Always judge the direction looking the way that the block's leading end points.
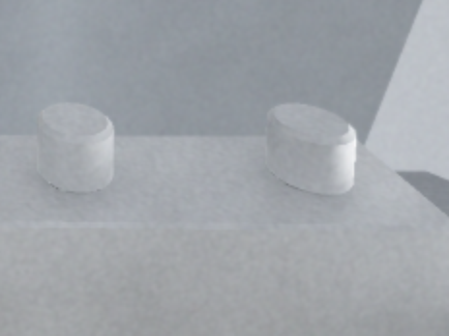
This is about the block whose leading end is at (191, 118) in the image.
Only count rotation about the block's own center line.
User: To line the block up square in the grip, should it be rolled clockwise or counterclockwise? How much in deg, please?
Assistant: 4 degrees clockwise
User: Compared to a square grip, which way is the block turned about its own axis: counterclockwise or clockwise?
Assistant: Counterclockwise
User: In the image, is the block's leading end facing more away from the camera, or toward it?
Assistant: Toward
